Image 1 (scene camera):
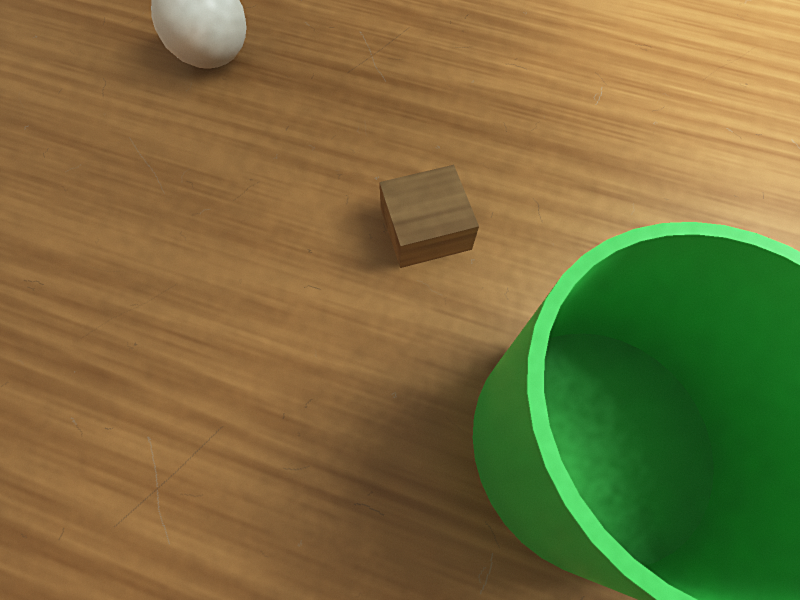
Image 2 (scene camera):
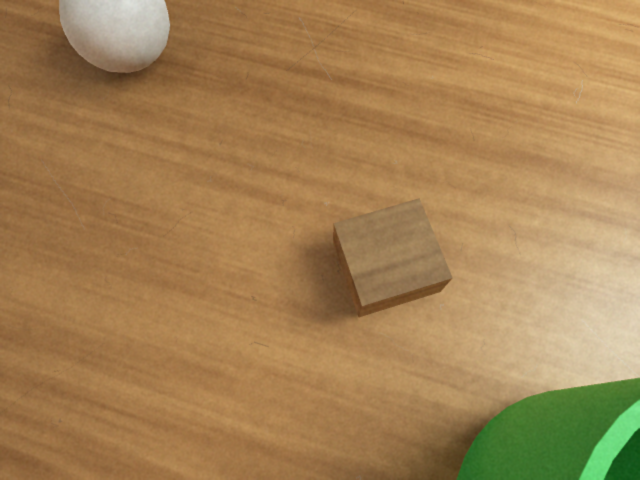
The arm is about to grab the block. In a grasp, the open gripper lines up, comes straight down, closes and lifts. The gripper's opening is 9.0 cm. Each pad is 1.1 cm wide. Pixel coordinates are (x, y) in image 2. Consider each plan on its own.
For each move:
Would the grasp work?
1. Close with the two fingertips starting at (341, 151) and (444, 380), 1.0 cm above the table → Yes
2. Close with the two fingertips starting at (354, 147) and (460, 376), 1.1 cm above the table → Yes
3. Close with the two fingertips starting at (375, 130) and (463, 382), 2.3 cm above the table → No
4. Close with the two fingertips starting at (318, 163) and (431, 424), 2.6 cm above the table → No
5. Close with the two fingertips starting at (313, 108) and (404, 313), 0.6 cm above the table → Yes
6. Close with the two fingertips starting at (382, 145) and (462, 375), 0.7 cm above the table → Yes
